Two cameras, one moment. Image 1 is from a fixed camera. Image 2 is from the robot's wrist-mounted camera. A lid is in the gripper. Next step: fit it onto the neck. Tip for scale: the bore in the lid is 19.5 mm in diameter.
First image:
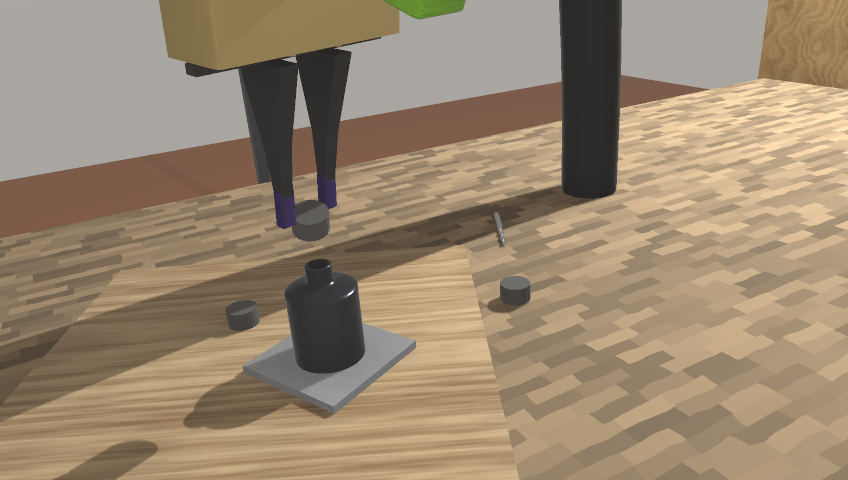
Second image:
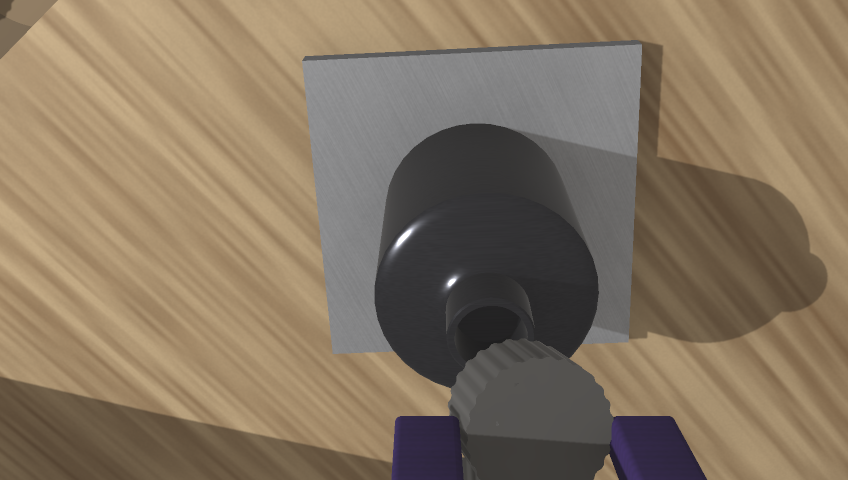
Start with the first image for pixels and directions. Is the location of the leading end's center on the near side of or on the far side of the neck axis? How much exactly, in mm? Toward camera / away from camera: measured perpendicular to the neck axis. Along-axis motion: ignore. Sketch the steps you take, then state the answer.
The first image: leading end at (311, 228), neck at (317, 264)
The second image: leading end at (516, 407), neck at (491, 338)
Let g be the gap along the axis, d the offset away from the first image's camera, and s the offset to the right in the first image
s ≈ -1.0 mm
In the first image it looks 23.2 mm out along the axis: 0.91 g + 0.42 d = 23.2
In the second image it looks 2.9 mm across the axis (right is positive): -0.73 d - 0.68 s = 2.9
Solving: g = 26.9 mm, d = -3.0 mm
Final answer: near side, 3.0 mm
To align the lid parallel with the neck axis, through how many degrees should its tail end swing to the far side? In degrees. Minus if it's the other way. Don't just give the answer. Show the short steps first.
If it were straight, the lid would be seen about 68° from end-on
It's seen about 48° from end-on
Its tail end leans 68 - 48 = 20° to the near side, so its leading end points to the far side
Final answer: 20
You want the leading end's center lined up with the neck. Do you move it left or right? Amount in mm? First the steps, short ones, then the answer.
Leading end at (311, 228), neck at (317, 264)
Gap along the axis ≈ 27.0 mm
Pushed straight on, it lands at (316, 266)
Its miss has a component of 1.6 px left
Scale that way ≈ 1.53 px/mm
Offset = 1.6 / 1.53 = 1.0 mm
Final answer: right, 1.0 mm
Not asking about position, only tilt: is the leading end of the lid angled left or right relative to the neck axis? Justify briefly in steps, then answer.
Leading end at (311, 228)
10 mm back along its center line: (310, 217)
If it were straight, that would be at (308, 214)
The difference has a component of 0.8 px right
At about 1.6 px/mm, that's 0.8 / 1.6 = 0.5 mm
Its tail end leans asin(0.5 / 10) = 3° that way, so its leading end points left
Final answer: left
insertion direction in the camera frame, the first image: [0.06, 0.92, 0.39]
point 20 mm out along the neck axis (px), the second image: (497, 393)
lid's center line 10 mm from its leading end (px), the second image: (533, 424)
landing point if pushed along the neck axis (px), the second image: (504, 331)
